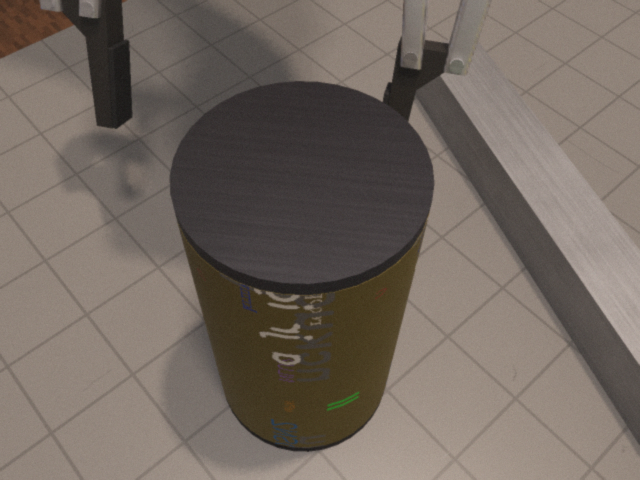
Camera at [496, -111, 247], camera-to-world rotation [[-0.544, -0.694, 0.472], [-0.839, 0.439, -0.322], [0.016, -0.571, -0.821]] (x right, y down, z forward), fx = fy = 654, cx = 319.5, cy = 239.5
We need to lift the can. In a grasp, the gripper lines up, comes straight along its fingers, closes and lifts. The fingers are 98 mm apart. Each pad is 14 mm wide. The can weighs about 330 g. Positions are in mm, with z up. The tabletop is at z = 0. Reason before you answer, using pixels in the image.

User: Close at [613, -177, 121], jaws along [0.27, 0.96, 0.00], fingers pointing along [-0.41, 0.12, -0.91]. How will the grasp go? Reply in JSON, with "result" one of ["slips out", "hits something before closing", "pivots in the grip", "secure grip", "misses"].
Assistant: Open fingertips: [99, 136] and [445, 66]
Their height above the table: 121 mm
Way in: clear.
The fingers overlap it by 3 mm from their tips.
They meet a corner or a slope.
That's too steep for friction to hold.
Answer: {"result": "slips out"}
